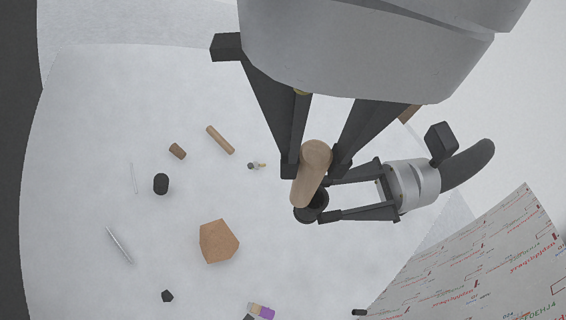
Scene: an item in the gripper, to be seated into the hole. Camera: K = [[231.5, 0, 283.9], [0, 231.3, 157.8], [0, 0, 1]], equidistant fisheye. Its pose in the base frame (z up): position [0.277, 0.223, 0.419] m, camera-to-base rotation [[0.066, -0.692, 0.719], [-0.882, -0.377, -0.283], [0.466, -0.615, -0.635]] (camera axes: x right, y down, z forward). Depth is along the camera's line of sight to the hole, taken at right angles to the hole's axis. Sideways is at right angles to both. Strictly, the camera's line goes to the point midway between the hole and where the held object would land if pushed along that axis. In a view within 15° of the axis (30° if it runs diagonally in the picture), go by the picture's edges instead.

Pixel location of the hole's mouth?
[314, 198]
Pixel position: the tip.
[299, 198]
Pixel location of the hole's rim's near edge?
[309, 207]
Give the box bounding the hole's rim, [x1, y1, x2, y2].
[303, 187, 325, 208]
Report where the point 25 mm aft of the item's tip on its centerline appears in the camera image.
[302, 190]
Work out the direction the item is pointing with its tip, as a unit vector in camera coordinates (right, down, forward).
[-0.04, 0.43, 0.90]
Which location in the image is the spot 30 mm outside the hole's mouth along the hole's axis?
[319, 188]
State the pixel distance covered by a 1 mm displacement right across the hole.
1.0
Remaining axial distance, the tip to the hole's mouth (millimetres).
Hard to tell from this far: probably 3 to 27 mm. A closer look would settle it.
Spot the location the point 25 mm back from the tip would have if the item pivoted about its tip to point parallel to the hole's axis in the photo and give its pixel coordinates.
[302, 190]
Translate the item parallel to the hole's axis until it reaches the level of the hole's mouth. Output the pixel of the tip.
[299, 200]
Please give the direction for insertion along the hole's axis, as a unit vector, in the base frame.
[0.35, -0.38, -0.86]
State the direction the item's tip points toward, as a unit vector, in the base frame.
[0.35, -0.38, -0.86]
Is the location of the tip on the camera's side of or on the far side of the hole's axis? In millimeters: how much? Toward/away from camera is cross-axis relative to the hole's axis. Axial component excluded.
Camera's side, 8.8 mm
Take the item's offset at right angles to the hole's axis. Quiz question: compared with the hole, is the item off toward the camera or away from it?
Toward it
